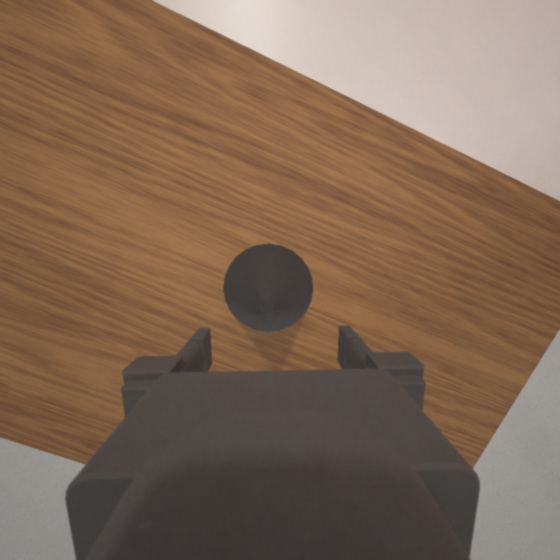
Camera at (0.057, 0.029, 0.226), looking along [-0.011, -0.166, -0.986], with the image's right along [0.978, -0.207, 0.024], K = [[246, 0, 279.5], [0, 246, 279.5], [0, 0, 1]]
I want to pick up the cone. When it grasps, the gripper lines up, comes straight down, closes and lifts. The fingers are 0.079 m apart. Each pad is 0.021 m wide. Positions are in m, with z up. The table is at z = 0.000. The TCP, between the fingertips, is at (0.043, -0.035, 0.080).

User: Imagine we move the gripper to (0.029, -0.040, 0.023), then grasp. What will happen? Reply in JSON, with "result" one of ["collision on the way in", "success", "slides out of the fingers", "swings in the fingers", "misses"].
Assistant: {"result": "slides out of the fingers"}

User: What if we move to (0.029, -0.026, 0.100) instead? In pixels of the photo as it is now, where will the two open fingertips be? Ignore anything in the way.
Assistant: (172, 352) and (318, 350)

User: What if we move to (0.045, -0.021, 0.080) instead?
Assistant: (208, 324) and (336, 322)

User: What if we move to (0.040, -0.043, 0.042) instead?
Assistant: (222, 335) and (323, 334)

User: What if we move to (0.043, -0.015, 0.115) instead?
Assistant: (182, 339) and (349, 336)
